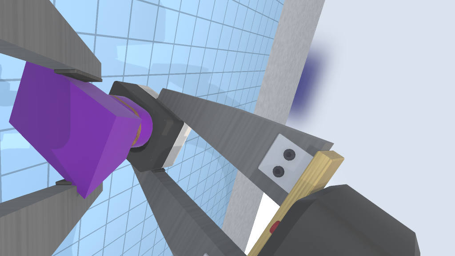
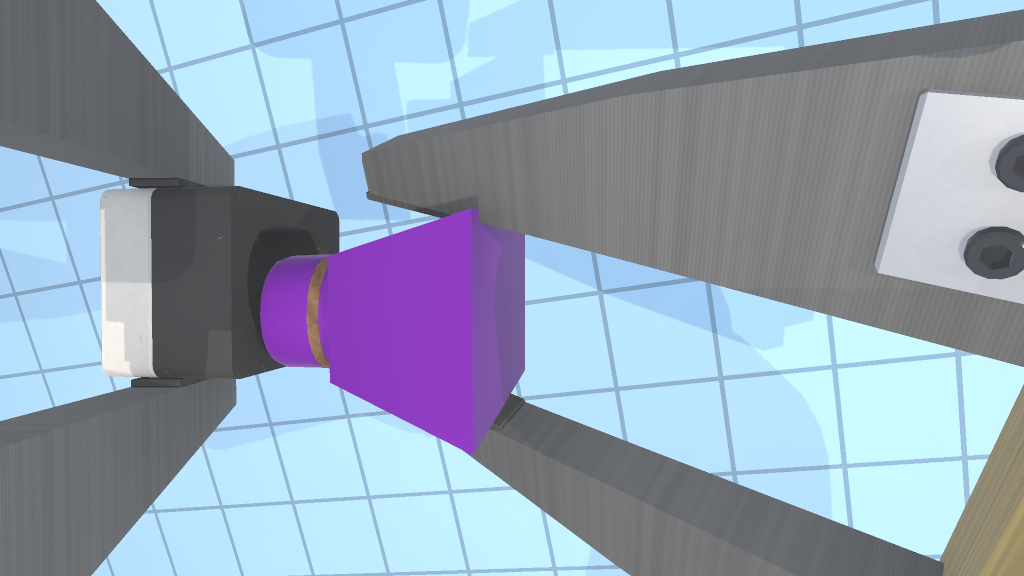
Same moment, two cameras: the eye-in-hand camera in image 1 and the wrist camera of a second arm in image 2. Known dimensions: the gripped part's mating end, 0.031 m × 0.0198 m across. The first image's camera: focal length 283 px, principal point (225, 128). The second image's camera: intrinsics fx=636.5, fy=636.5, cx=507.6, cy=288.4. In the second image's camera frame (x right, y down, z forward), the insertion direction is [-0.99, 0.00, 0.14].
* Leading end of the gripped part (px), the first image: (131, 121)
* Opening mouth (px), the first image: (128, 125)
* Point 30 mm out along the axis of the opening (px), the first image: (74, 125)
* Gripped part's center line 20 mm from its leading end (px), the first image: (97, 120)
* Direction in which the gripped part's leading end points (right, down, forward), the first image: [0.46, 0.00, 0.89]
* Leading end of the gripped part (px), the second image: (301, 307)
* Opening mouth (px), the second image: (294, 282)
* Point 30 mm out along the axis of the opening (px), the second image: (445, 281)
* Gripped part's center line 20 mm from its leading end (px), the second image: (404, 309)
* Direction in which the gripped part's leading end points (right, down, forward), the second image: [-0.99, -0.01, 0.15]
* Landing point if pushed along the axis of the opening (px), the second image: (285, 307)
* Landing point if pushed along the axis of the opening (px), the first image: (136, 121)

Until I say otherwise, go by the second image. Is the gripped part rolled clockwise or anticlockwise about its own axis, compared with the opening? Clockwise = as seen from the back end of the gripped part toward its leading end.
Anticlockwise

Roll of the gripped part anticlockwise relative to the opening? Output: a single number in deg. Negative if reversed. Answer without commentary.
4

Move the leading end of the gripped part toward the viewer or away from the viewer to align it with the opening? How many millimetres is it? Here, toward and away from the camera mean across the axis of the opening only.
4 mm away

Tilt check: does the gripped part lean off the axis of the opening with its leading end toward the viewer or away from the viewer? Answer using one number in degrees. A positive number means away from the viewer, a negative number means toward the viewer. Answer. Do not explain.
0

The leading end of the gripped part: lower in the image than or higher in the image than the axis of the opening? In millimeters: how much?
5 mm lower

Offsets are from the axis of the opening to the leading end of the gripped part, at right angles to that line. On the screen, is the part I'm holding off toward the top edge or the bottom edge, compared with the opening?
bottom

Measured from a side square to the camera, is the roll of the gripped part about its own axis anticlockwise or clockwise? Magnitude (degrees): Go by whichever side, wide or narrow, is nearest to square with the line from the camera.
6° anticlockwise

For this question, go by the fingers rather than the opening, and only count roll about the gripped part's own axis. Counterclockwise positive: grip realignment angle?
+29°
